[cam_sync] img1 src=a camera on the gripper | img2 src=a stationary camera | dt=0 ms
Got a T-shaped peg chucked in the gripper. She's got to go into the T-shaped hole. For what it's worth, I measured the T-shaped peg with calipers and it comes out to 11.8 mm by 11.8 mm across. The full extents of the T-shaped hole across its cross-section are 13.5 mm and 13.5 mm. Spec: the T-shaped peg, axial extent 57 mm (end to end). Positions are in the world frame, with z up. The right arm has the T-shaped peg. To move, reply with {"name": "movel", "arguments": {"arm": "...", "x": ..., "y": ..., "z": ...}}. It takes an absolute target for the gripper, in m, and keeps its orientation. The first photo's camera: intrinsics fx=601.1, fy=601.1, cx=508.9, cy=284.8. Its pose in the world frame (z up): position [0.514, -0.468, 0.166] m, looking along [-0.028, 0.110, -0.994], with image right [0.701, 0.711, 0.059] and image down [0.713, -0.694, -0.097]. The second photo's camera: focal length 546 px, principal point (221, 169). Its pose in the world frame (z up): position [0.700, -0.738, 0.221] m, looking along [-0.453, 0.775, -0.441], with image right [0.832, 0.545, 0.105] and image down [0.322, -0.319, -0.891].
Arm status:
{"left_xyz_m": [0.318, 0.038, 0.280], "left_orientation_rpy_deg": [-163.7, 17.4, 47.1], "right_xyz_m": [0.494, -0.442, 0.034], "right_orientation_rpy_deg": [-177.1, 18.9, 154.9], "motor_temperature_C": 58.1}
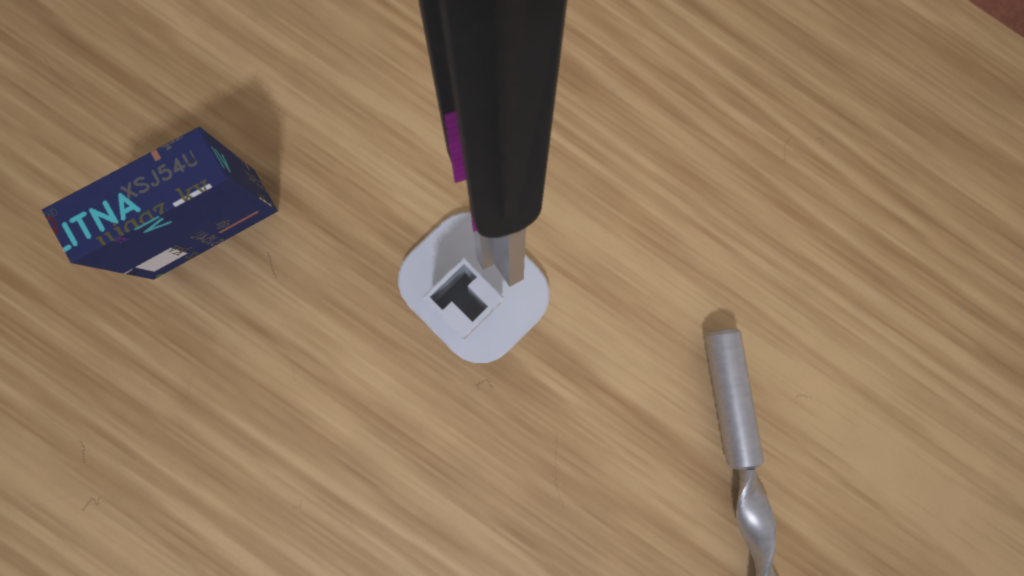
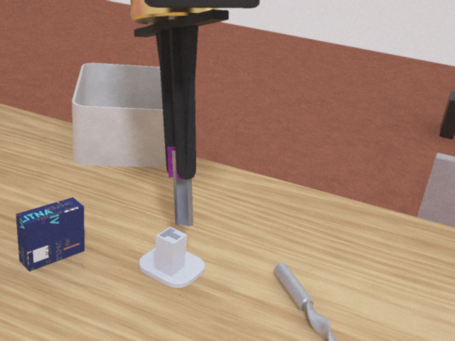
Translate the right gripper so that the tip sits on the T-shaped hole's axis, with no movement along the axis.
{"name": "movel", "arguments": {"arm": "right", "x": 0.492, "y": -0.456, "z": 0.034}}
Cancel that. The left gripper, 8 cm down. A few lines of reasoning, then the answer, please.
Now at [0.318, 0.038, 0.280]
Move by [0.000, 0.000, -0.080]
x: 0.318 + 0.000 = 0.318
y: 0.038 + 0.000 = 0.038
z: 0.280 - 0.080 = 0.200
So: {"name": "movel", "arguments": {"arm": "left", "x": 0.318, "y": 0.038, "z": 0.200}}
